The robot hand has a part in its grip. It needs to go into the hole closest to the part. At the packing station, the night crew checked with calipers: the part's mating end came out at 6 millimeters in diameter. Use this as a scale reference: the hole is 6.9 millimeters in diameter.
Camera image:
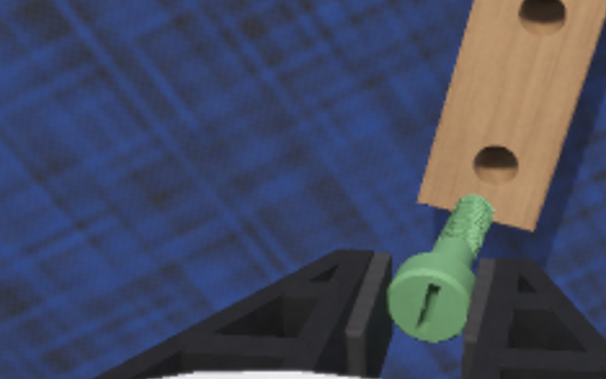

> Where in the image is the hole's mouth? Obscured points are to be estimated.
(495, 165)

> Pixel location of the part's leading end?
(474, 210)

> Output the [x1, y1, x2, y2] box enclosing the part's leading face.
[455, 193, 493, 227]

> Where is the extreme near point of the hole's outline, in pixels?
(499, 145)

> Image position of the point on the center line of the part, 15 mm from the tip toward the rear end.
(449, 264)

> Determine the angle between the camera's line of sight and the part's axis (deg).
32.5

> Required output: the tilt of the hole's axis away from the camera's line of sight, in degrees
27.9

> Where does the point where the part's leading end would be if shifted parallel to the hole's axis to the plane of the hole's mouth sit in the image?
(478, 191)

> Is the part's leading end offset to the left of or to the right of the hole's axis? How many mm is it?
1.9 mm left

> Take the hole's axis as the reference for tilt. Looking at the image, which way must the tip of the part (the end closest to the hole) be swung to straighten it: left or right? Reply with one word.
left

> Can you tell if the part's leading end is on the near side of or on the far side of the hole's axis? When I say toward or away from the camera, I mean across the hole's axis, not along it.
far side

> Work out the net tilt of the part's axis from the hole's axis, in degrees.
8.1
